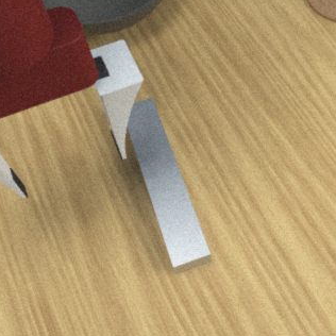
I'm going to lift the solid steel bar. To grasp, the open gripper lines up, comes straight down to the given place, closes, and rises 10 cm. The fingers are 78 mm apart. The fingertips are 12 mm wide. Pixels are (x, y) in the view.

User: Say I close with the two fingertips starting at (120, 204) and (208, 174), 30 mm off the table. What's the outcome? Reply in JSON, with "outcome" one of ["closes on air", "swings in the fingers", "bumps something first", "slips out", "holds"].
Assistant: {"outcome": "closes on air"}
